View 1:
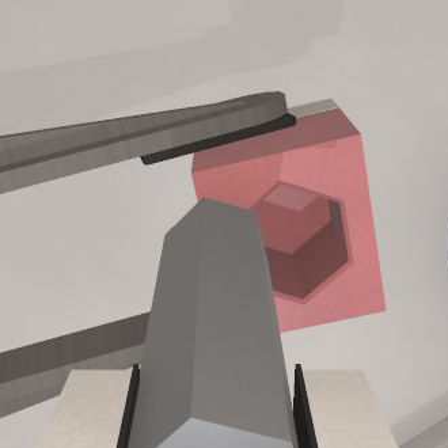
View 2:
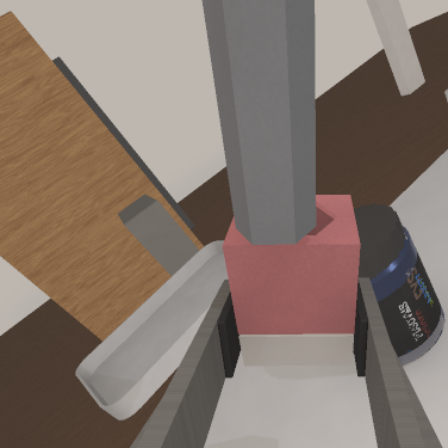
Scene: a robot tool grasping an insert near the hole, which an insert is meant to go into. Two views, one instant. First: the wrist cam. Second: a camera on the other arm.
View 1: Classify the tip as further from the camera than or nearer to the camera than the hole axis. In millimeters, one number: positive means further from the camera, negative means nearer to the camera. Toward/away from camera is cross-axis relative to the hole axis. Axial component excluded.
-2.6
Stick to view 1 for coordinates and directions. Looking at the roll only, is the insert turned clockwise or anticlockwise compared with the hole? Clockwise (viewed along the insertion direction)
anticlockwise
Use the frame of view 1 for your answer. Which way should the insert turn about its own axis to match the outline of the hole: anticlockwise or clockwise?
clockwise
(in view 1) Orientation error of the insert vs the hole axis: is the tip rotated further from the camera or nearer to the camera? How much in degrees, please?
0°
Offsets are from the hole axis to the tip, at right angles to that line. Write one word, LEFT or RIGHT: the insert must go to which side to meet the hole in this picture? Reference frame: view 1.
RIGHT
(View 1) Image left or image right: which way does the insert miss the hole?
Image left
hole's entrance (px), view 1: (292, 244)
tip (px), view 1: (216, 249)
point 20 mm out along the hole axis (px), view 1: (302, 281)
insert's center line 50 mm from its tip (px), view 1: (217, 367)
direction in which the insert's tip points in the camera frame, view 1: [0.00, -0.47, 0.88]
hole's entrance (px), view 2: (293, 217)
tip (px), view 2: (275, 227)
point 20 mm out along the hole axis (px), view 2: (290, 142)
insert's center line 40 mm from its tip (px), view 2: (260, 26)
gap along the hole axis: 4.0 mm
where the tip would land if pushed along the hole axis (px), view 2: (277, 241)
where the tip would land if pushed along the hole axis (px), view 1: (216, 242)
